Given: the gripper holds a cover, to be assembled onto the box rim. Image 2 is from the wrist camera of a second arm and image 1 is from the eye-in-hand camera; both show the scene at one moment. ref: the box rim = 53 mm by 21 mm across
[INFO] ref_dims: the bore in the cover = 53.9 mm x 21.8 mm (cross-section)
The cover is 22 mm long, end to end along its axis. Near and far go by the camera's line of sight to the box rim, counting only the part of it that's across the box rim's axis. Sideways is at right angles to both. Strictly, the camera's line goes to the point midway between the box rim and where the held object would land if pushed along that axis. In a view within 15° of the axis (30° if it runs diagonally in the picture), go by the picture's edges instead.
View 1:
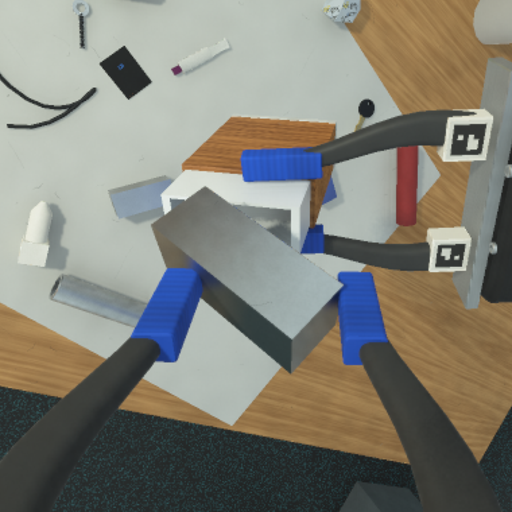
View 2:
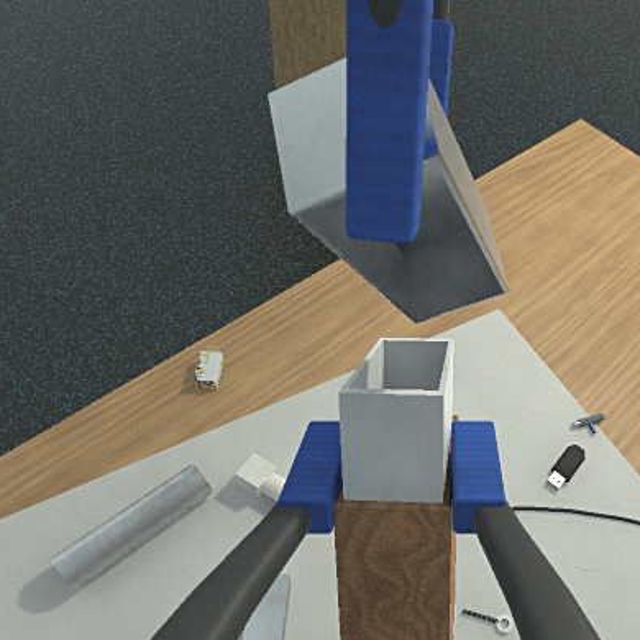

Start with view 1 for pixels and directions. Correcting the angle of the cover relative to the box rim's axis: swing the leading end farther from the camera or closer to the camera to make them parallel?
Farther
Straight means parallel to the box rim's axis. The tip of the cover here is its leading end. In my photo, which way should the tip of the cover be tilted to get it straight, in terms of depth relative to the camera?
Away from the camera
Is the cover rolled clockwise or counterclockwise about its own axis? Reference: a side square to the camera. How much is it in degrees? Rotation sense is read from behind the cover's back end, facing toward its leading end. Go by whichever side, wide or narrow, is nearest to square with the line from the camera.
26° counterclockwise
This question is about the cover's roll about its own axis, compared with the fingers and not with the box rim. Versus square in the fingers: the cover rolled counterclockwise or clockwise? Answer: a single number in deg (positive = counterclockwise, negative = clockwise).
-2
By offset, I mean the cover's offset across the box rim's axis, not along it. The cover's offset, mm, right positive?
17 mm
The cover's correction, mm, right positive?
-17 mm
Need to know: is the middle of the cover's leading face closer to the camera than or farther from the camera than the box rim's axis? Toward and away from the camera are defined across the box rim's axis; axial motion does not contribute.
Closer
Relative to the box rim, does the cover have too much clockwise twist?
Yes.
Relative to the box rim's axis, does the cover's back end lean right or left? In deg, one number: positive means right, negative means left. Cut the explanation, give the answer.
-20
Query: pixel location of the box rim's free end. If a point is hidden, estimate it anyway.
(231, 225)
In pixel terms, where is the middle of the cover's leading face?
(270, 254)
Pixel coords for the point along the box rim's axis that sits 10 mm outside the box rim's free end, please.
(222, 239)
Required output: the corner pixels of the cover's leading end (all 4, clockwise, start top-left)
(205, 185), (344, 284), (336, 323), (214, 231)
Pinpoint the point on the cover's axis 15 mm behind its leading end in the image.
(237, 284)
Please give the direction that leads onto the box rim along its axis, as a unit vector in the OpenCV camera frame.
[0.17, -0.53, 0.83]
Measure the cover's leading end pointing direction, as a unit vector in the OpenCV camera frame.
[0.64, -0.60, 0.48]
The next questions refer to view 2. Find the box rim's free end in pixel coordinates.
(406, 361)
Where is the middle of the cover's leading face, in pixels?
(424, 262)
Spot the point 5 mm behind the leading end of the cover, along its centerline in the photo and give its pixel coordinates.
(418, 239)
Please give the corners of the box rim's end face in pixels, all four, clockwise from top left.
(380, 337), (453, 339), (444, 395), (338, 392)
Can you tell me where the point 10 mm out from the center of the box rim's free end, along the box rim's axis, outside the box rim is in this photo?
(406, 320)
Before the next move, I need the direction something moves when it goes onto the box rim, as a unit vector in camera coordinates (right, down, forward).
[-0.01, 0.95, 0.30]
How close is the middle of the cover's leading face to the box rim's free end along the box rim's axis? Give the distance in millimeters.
25 mm
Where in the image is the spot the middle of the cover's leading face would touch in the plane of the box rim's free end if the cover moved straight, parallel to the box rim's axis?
(424, 387)
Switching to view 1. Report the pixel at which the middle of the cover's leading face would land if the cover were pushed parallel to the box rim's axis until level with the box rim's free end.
(287, 216)
